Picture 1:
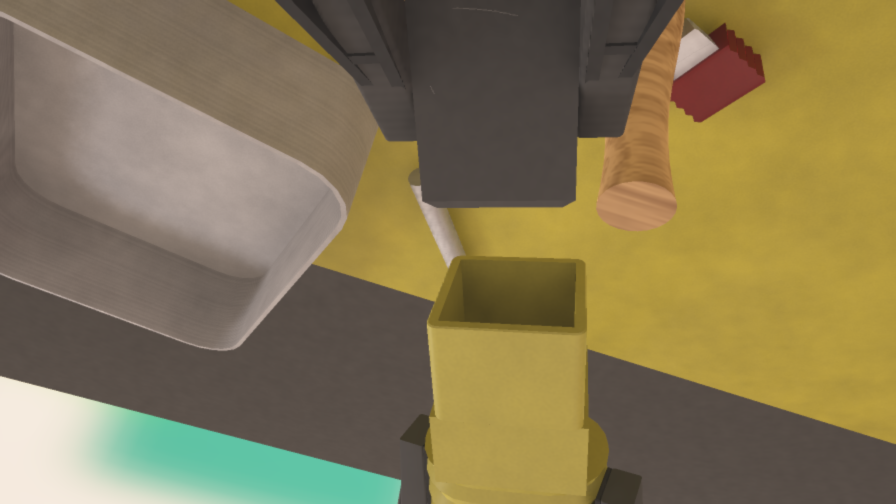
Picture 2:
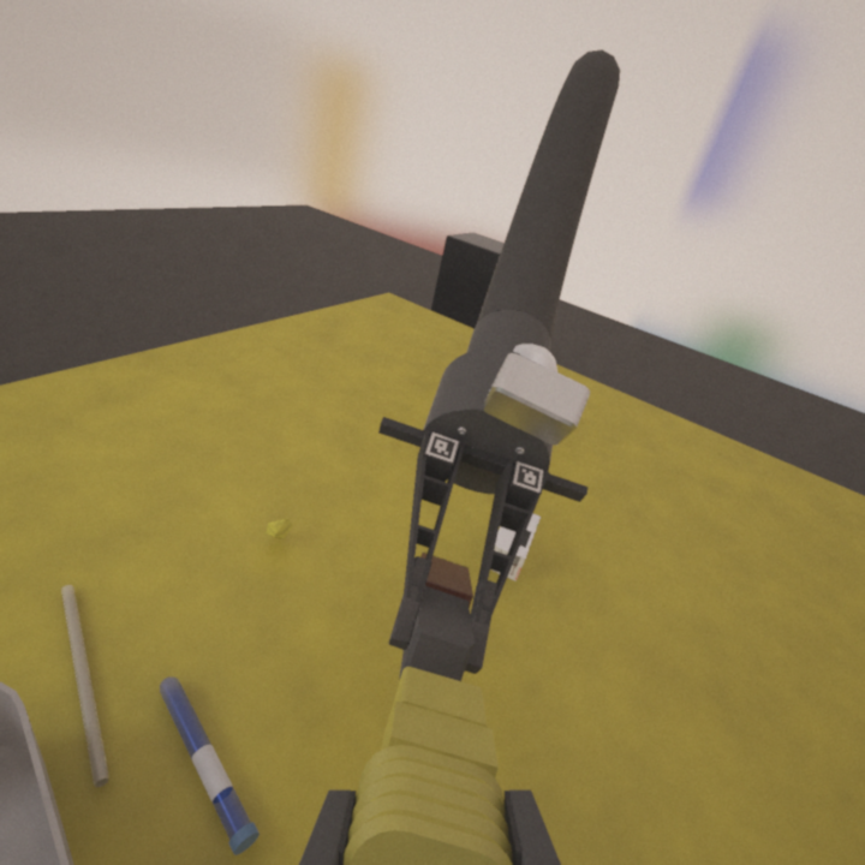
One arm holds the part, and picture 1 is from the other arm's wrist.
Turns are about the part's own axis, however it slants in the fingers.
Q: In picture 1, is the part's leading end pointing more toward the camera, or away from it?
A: Toward
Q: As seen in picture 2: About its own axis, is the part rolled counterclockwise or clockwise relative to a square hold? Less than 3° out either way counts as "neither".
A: Clockwise
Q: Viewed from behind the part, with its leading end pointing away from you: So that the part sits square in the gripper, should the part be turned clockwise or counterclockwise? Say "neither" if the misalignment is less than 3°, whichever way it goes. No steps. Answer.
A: Counterclockwise
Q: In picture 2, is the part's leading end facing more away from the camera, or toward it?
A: Away
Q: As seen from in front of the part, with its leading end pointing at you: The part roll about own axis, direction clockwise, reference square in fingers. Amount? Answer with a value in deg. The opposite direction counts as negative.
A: -16
